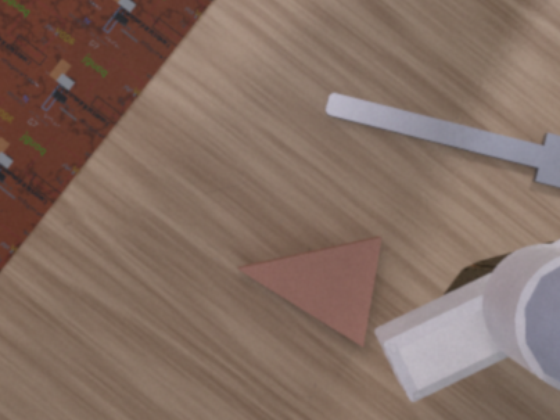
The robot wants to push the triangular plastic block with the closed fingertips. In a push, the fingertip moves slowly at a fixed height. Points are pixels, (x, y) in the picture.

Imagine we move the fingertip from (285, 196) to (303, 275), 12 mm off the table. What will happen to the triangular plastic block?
It slides, and turns counterclockwise by about 25° (seen from above).
